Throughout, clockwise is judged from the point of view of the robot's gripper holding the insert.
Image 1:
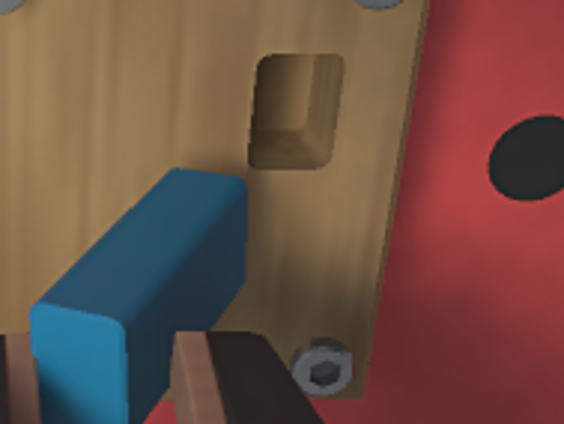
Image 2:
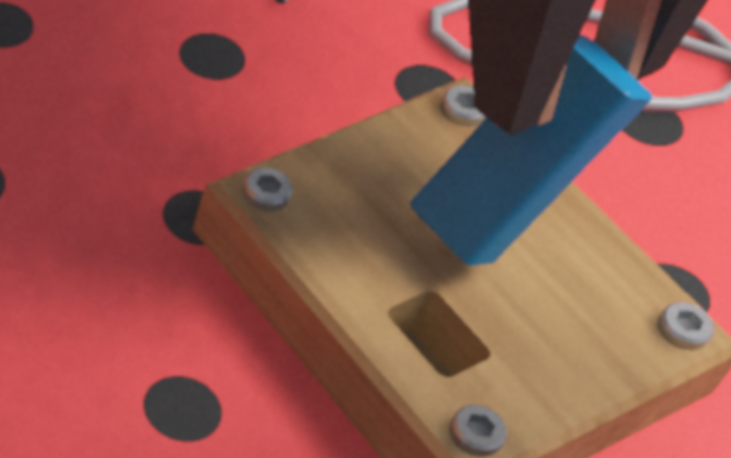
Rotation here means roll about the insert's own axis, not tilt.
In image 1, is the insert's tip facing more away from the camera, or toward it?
away
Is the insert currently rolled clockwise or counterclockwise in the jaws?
counterclockwise
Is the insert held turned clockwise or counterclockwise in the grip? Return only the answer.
counterclockwise
